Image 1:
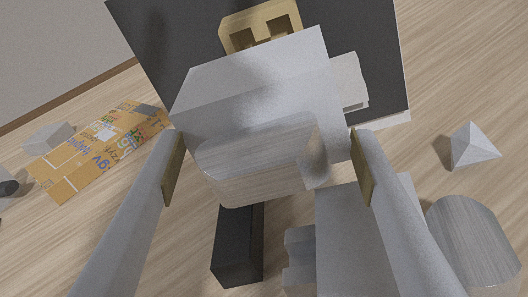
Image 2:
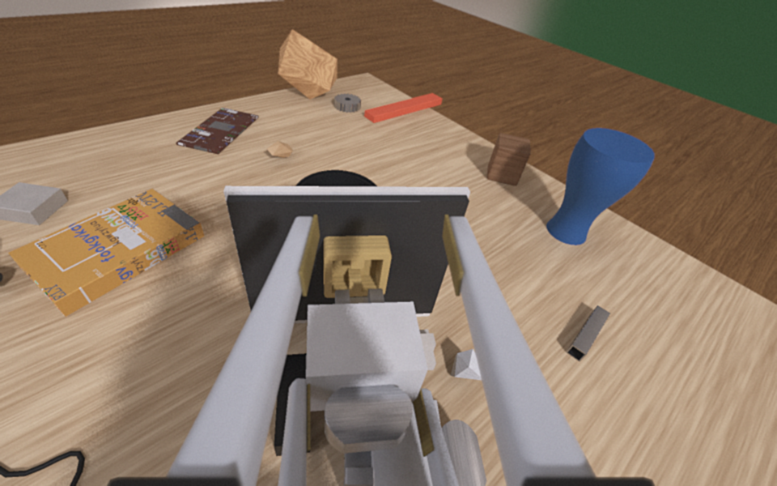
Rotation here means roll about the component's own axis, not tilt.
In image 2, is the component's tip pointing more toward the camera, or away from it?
away
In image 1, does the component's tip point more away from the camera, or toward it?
away
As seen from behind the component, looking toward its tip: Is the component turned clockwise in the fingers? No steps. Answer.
no
